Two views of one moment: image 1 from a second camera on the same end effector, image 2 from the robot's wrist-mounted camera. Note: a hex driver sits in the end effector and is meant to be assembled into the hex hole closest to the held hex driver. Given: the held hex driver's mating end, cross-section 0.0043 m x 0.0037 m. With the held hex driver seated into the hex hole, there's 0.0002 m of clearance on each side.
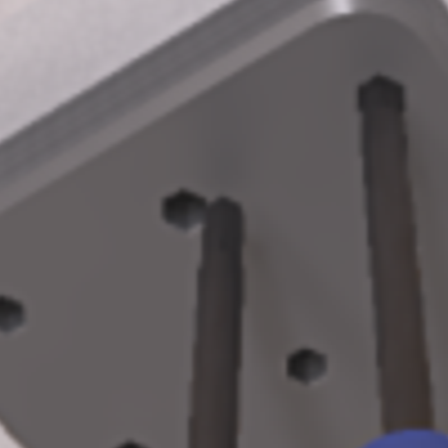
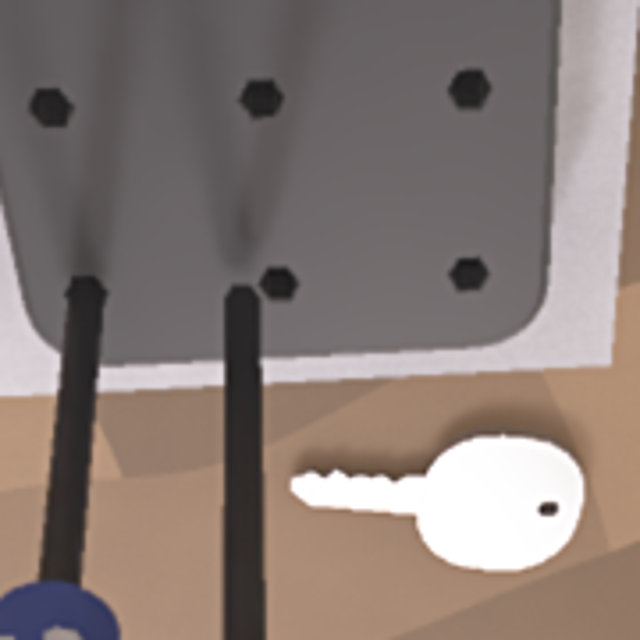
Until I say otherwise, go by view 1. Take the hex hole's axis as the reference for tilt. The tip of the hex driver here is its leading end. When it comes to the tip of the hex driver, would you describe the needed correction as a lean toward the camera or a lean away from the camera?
Toward
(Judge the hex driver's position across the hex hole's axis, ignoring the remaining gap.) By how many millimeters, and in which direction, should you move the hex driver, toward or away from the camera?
2 mm away from the camera
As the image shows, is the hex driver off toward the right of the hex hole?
Yes
